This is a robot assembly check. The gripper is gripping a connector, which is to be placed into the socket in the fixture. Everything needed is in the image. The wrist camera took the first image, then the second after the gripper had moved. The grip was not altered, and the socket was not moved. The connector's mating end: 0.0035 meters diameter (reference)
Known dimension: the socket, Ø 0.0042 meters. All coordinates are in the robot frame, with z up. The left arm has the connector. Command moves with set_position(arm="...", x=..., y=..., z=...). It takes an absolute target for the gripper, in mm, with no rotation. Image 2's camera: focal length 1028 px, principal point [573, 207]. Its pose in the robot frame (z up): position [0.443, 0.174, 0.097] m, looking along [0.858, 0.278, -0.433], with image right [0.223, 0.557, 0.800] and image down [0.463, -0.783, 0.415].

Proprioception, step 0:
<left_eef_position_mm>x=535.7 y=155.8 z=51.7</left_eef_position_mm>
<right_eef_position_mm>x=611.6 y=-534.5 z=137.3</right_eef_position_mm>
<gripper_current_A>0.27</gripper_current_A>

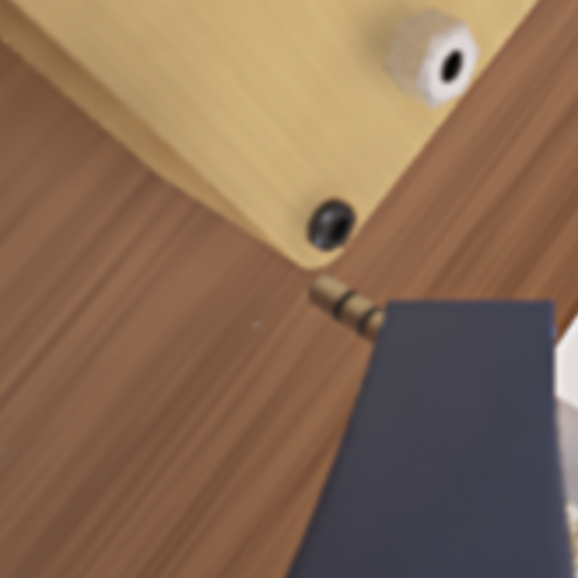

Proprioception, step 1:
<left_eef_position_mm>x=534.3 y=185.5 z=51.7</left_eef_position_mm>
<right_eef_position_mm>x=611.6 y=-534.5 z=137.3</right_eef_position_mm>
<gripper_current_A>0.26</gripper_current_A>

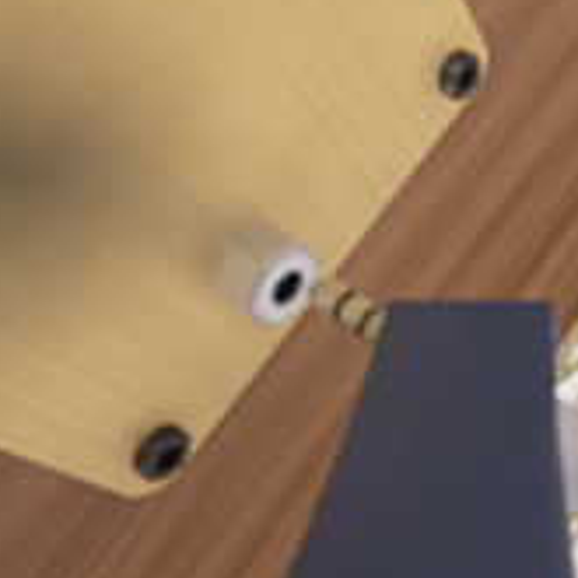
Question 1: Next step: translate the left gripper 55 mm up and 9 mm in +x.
set_position(arm="left", x=543.3, y=185.5, z=106.7)
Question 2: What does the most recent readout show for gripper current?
0.26 A
